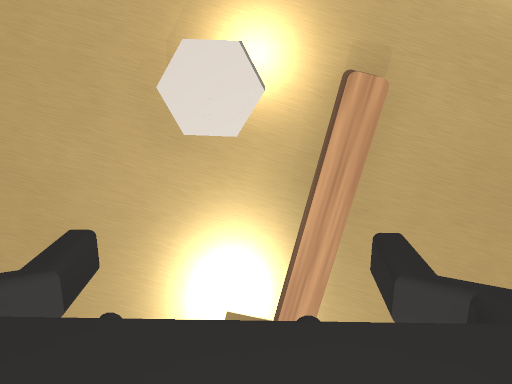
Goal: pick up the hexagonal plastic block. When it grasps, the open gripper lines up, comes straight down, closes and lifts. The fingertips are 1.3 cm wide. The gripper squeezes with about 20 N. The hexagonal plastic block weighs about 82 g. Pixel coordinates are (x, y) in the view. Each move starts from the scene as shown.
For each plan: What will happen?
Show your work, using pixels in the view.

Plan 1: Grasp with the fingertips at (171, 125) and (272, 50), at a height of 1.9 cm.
Way in: clear.
The fingers overlap it by 1.3 cm from their tips.
Width at the pads: 5.8 cm
Once gripped, the pads press on it about 5° from head-on.
Weight: about 82 g
Center of mass: (213, 86), 0.4 cm horizontally from the middle of where it's gripped
The pads can hold that.
Answer: It's held firmly, and lifts cleanly.

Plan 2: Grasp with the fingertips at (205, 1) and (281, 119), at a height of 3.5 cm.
Way in: clear.
Between the pads: nothing. They close 0.3 cm short of it.
Answer: The fingers miss it, and close on air.
